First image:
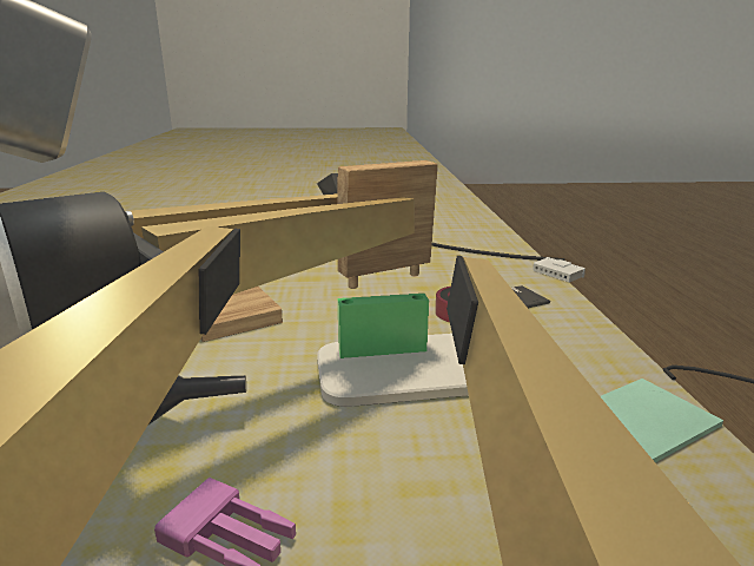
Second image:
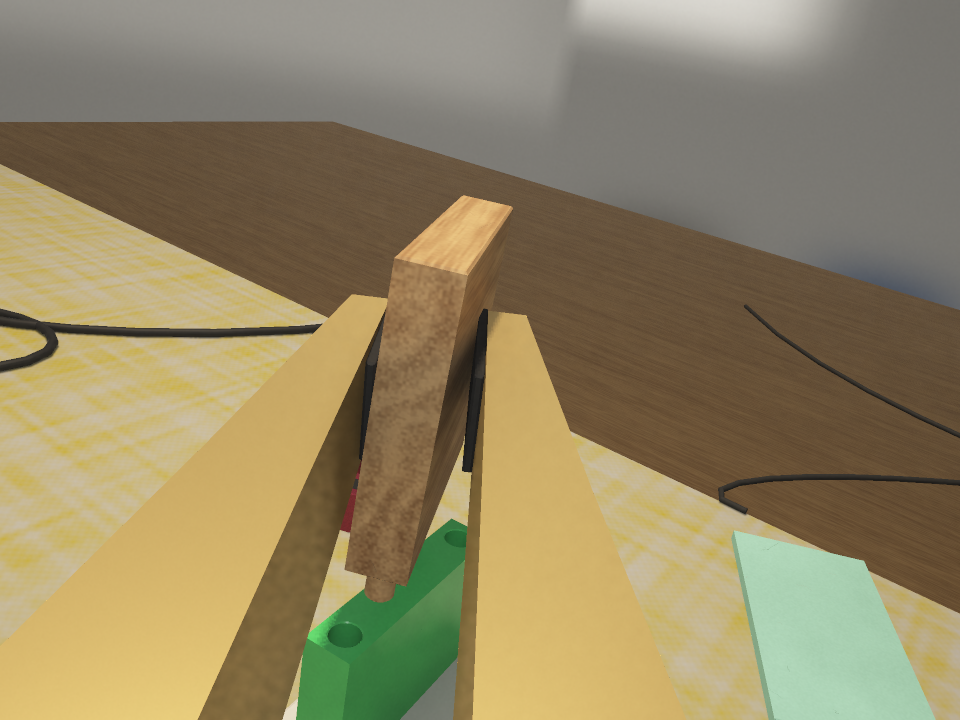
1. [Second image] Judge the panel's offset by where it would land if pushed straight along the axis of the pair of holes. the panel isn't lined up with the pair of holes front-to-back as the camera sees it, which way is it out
back, away from the camera
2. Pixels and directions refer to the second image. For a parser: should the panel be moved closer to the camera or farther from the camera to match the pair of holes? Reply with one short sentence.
It should be moved closer to the camera.
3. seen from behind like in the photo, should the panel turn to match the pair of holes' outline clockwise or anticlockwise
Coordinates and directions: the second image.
clockwise
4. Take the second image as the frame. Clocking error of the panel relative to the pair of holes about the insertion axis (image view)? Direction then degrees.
CCW 21 deg
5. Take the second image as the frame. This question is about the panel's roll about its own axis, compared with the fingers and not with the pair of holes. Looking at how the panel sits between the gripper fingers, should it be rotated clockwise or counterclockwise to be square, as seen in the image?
Counterclockwise
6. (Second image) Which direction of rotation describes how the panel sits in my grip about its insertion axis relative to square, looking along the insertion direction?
Clockwise
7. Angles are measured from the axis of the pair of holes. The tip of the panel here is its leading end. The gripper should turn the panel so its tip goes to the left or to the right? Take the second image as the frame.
So the tip goes to the right.
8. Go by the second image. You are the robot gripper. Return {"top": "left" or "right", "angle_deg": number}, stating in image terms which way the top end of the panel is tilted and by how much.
{"top": "right", "angle_deg": 2}
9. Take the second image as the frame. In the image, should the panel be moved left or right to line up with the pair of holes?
Right
